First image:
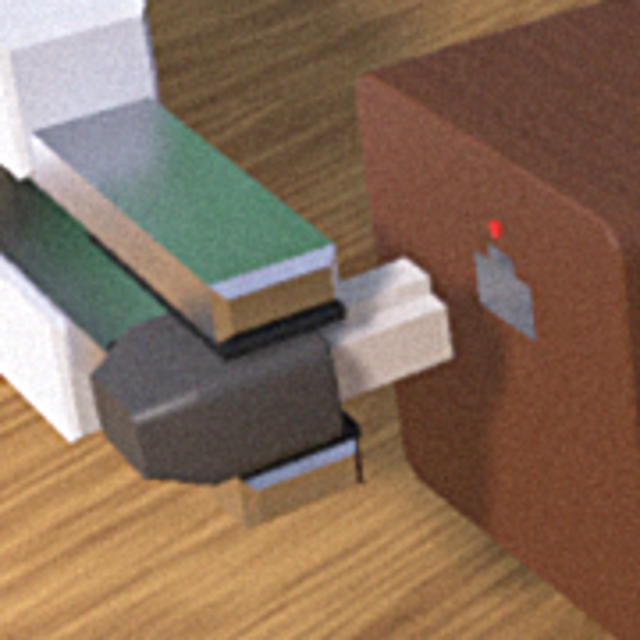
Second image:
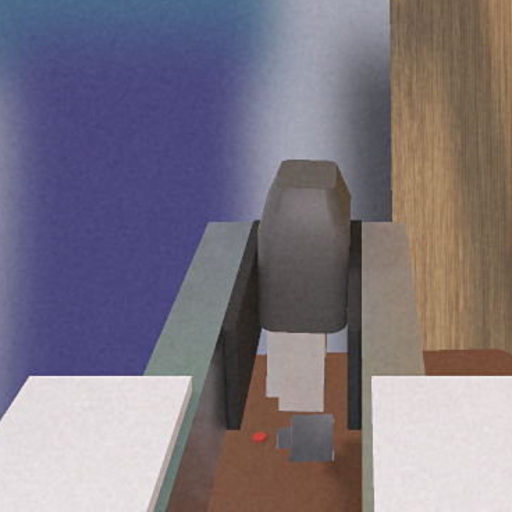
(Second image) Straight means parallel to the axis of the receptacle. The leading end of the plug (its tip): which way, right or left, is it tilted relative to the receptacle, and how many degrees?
Left, 2°
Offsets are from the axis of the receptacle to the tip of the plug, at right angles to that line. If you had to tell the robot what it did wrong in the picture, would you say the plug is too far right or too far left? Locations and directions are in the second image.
I'd say it's too far left.
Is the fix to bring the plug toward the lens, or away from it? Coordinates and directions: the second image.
Away from the lens, 1.1 mm.
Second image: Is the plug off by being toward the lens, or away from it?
Toward the lens, 1.1 mm.
